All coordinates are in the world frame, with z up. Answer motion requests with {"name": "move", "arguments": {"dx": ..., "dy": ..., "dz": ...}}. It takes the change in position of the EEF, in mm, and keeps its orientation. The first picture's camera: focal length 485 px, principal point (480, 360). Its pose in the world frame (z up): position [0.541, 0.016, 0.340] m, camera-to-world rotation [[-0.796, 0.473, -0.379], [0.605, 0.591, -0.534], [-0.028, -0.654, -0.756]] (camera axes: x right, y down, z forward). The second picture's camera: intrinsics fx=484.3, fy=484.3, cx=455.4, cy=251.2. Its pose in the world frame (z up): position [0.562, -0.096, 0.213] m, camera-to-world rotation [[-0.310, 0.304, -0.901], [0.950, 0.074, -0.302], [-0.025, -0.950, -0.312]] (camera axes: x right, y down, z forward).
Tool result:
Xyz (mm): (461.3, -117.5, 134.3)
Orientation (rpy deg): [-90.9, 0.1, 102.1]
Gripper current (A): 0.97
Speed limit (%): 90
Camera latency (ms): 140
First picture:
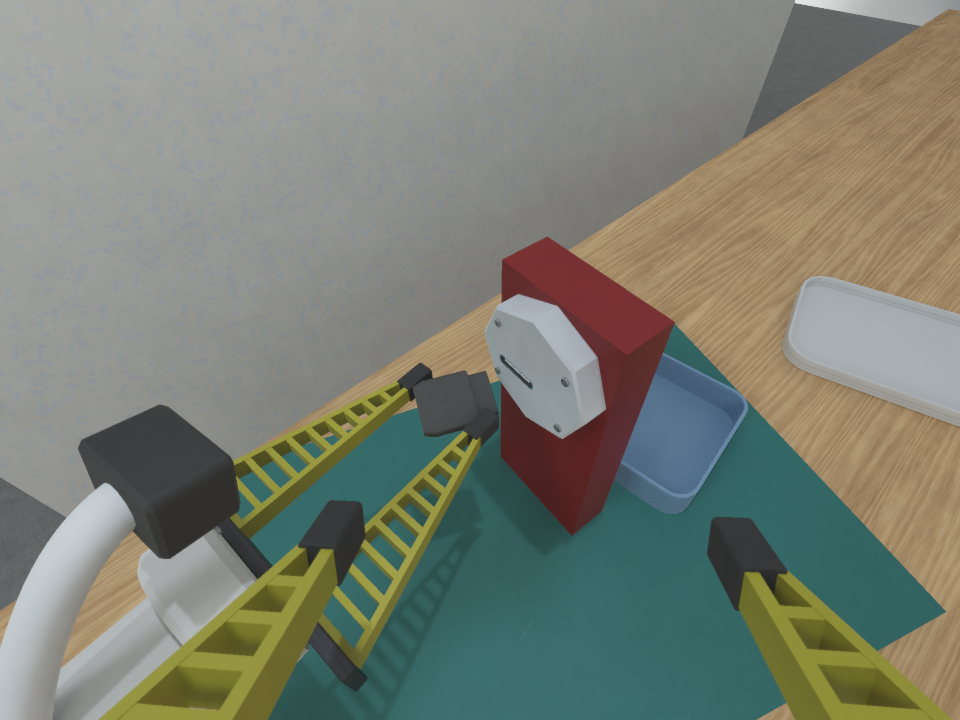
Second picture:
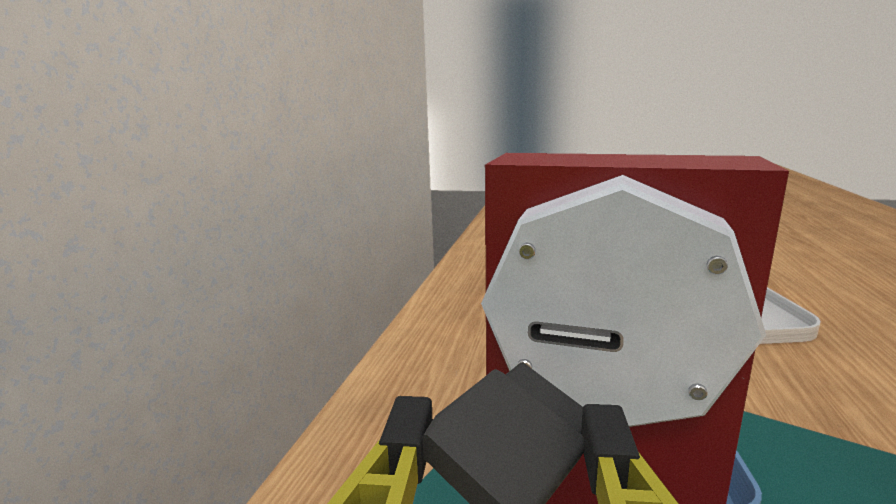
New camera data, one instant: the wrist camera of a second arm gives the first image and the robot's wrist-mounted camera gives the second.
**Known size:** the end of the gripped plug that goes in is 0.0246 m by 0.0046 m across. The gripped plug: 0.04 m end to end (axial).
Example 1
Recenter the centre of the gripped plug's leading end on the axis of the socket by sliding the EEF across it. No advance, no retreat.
{"name": "move", "arguments": {"dx": 0.0, "dy": 3.6, "dz": 11.0}}
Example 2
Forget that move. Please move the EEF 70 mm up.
{"name": "move", "arguments": {"dx": 0.0, "dy": 0.0, "dz": 70.0}}
